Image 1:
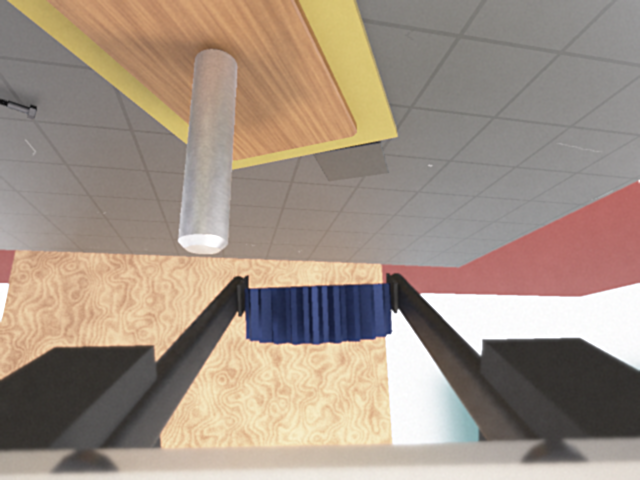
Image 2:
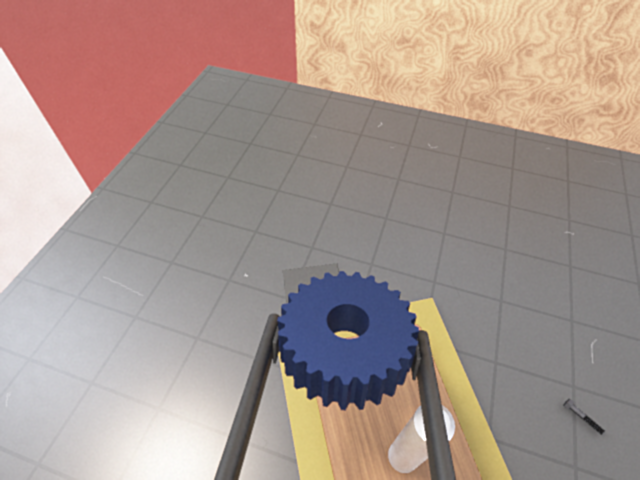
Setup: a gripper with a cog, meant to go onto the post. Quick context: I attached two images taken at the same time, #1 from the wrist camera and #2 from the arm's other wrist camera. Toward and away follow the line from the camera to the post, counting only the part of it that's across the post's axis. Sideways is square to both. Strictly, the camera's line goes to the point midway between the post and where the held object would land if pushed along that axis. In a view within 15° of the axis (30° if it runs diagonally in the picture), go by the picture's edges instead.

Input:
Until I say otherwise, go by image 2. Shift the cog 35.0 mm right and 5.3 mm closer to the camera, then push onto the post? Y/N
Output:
No. Swing the cog's rear end 6° right and 11° closer to the camera, pivoting on its leading end. Then make that move, and push it straight on.
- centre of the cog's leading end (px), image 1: (317, 285)
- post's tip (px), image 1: (202, 249)
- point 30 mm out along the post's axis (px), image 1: (194, 366)
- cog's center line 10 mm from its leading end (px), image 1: (318, 319)
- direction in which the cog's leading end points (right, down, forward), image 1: [-0.04, -0.99, 0.10]
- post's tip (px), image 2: (435, 421)
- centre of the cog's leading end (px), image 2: (345, 347)
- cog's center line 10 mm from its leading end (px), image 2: (347, 329)
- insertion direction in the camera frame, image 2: [-0.01, 0.60, 0.80]
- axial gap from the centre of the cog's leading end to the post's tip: 6.5 mm
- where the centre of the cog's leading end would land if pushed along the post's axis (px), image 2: (344, 355)
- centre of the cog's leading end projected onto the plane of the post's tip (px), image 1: (317, 264)

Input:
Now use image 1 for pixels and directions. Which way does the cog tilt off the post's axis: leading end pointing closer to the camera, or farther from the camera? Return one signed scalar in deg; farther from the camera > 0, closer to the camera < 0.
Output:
-12
